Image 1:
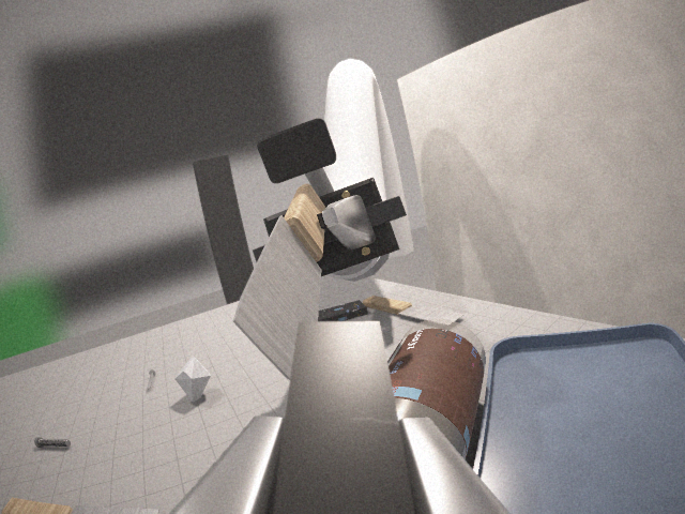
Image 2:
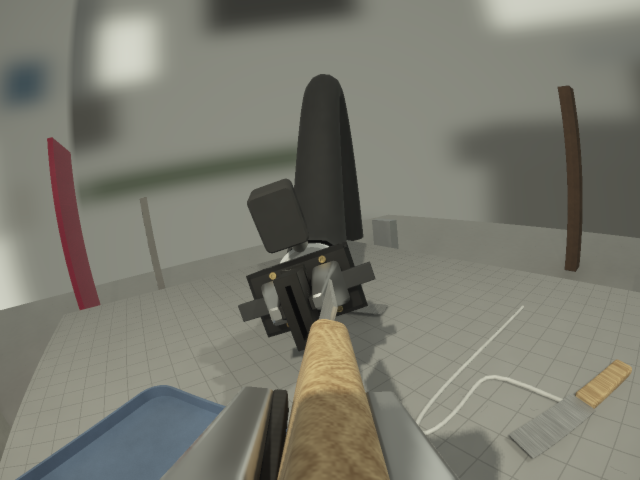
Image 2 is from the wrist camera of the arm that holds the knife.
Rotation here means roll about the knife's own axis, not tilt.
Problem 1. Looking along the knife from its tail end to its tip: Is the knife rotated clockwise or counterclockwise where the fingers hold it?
Clockwise
